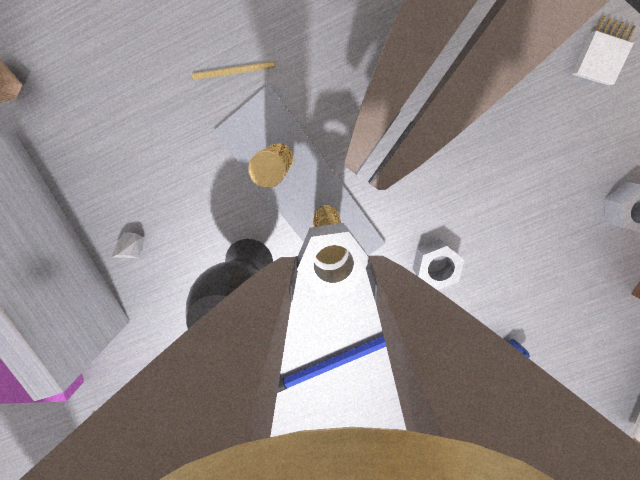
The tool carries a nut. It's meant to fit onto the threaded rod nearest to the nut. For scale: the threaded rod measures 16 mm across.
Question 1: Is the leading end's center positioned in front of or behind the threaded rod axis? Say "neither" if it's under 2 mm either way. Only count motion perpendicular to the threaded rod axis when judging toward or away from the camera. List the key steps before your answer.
Leading end at (330, 252), threaded rod at (329, 249)
Gap along the axis ≈ 4.7 mm
Pushed straight on, it lands at (329, 249)
Its miss has a component of 0.0 px toward the viewer
Scale that way ≈ 2.08 px/mm
Offset = 0.0 / 2.08 = 0.0 mm
So: neither
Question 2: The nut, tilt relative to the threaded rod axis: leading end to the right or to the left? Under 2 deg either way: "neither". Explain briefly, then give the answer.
Leading end at (330, 252)
10 mm back along its center line: (332, 261)
If it were straight, that would be at (331, 261)
The difference has a component of 1.7 px to the right
At about 2.42 px/mm, that's 1.7 / 2.42 = 0.7 mm
Its tail end leans asin(0.7 / 10) = 4° that way, so its leading end points to the left
So: Left
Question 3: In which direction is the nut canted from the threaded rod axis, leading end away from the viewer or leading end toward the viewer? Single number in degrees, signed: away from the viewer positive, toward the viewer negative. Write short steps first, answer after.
Leading end at (330, 252)
10 mm back along its center line: (332, 261)
If it were straight, that would be at (331, 261)
The difference has a component of 0.0 px toward the viewer
At about 2.25 px/mm, that's 0.0 / 2.25 = 0.0 mm
Its tail end leans asin(0.0 / 10) = 0° that way
So: 0
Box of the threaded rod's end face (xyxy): [313, 234, 345, 264]
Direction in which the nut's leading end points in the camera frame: [-0.09, -0.32, 0.94]
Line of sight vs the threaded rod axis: 20 deg
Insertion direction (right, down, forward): [-0.02, -0.33, 0.94]
